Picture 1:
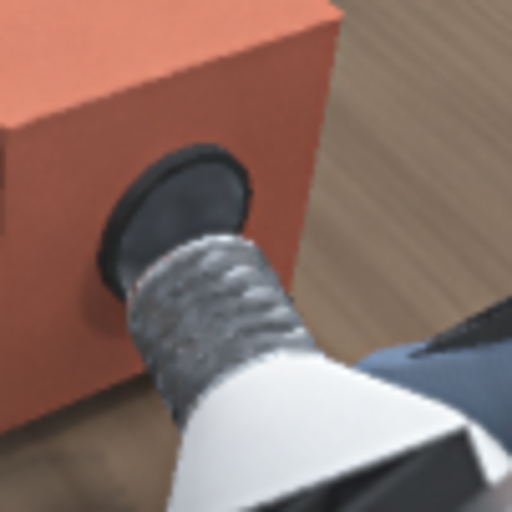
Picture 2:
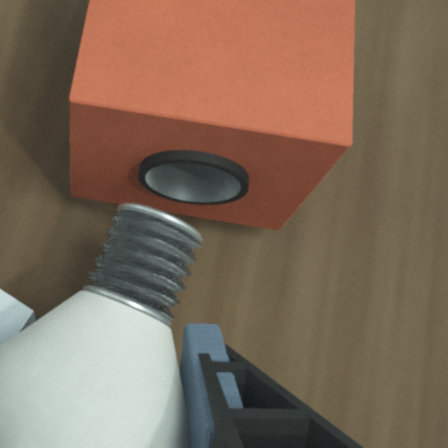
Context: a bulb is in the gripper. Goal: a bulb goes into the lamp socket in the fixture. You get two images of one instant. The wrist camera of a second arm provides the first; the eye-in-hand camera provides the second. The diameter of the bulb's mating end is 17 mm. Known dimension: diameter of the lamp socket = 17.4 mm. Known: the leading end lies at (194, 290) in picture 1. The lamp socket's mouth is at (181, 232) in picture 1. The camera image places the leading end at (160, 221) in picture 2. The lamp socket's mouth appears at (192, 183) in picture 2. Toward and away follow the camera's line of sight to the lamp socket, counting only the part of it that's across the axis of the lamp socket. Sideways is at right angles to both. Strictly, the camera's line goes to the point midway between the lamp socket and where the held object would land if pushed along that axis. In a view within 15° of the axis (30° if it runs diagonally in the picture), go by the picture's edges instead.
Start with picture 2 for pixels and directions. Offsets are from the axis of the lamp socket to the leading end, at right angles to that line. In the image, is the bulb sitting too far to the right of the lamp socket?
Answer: No
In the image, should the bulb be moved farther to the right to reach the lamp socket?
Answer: Yes
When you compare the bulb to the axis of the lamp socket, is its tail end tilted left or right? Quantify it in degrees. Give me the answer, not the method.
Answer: Left, 14 deg
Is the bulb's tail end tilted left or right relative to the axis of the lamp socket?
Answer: Left
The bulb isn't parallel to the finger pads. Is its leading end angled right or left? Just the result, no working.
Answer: Right
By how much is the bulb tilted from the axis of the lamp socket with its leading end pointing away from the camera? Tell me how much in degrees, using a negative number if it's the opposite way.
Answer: -6
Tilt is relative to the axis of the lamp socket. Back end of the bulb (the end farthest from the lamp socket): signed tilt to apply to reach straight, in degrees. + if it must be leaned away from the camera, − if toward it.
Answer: -6°
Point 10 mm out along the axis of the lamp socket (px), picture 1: (239, 284)
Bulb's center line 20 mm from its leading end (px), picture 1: (273, 436)
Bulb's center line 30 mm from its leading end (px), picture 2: (95, 383)
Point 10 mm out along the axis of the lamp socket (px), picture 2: (186, 235)
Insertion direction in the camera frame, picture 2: [0.17, -0.90, 0.40]
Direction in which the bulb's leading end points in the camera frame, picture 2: [0.39, -0.88, 0.26]
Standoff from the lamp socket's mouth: 8 mm
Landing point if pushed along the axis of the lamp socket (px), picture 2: (166, 179)
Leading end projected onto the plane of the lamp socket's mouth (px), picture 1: (147, 246)
